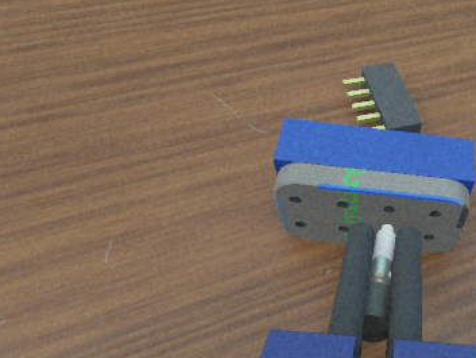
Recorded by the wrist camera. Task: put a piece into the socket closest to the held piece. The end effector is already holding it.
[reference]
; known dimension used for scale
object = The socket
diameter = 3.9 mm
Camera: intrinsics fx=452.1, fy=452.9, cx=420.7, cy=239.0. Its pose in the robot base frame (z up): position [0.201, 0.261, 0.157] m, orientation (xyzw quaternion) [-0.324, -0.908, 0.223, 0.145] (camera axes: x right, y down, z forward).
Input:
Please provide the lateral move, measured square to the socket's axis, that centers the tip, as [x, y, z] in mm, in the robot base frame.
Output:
[0.0, 0.0, -1.4]
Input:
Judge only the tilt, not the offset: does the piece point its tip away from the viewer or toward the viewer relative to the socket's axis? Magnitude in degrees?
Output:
22 degrees away
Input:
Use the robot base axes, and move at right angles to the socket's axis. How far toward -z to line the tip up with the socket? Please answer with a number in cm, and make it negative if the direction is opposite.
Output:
0.14
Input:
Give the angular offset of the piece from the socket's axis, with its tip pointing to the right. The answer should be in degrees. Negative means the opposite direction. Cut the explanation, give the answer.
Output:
2
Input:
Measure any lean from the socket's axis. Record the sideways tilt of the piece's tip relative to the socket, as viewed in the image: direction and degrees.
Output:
Right, 2°
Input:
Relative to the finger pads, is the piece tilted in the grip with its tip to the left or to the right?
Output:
right
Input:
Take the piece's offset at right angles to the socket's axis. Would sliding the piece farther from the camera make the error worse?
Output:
No
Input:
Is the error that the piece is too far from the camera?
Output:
No
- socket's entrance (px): (389, 209)
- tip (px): (387, 228)
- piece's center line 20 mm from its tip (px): (381, 268)
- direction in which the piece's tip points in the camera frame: [0.04, -0.61, 0.79]
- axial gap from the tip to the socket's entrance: 0.84 cm
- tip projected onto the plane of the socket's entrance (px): (389, 207)
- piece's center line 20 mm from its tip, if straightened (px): (382, 283)
